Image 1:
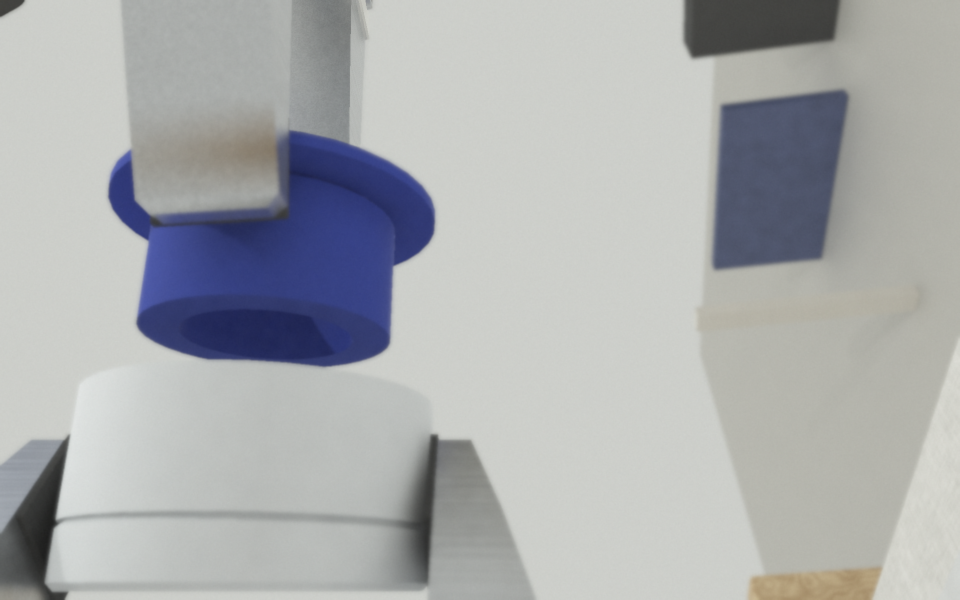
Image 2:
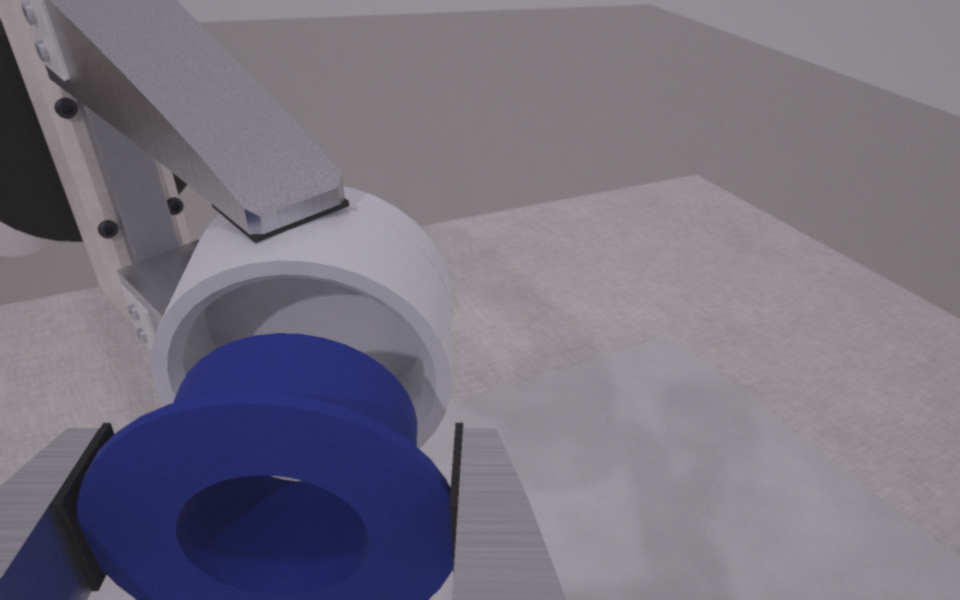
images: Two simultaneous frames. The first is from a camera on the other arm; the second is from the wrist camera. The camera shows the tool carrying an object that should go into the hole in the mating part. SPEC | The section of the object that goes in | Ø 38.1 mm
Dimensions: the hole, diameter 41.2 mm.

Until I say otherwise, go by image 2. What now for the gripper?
It's lined up and straight, so push it straight in.
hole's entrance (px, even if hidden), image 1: (264, 405)
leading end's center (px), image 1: (267, 336)
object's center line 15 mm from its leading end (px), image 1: (276, 248)
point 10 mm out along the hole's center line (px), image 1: (270, 341)
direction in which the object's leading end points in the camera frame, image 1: [0.00, 0.94, -0.34]
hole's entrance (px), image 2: (303, 383)
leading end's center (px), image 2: (298, 426)
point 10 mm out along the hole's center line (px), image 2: (294, 425)
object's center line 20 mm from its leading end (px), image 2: (275, 529)
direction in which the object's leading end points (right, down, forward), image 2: [-0.03, -0.59, 0.81]
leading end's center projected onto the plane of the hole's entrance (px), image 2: (308, 379)
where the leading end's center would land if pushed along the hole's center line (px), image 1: (261, 406)

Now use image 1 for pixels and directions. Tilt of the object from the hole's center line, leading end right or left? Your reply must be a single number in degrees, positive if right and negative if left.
0
